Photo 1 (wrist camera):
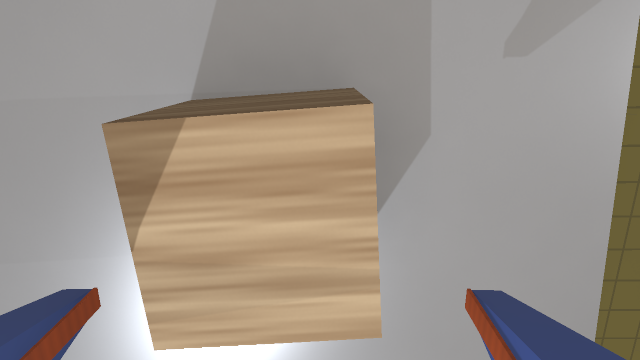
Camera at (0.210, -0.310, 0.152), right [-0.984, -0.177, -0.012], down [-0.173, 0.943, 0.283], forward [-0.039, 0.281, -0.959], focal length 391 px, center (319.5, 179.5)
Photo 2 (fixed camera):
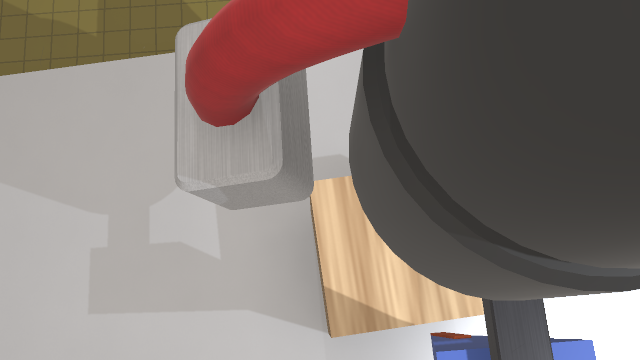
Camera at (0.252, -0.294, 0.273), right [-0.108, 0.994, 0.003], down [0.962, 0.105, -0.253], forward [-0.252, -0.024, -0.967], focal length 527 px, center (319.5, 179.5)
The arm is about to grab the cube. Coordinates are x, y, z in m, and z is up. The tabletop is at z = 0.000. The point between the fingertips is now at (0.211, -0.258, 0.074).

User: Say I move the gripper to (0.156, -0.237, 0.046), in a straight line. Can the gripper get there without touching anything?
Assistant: No.

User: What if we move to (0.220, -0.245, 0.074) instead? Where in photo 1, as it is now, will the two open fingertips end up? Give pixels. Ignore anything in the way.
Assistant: (59, 337) and (411, 338)

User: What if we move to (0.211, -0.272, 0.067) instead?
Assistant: (115, 229) and (473, 229)

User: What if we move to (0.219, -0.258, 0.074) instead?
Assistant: (62, 289) and (429, 290)

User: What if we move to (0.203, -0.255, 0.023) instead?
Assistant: (199, 225) and (435, 225)
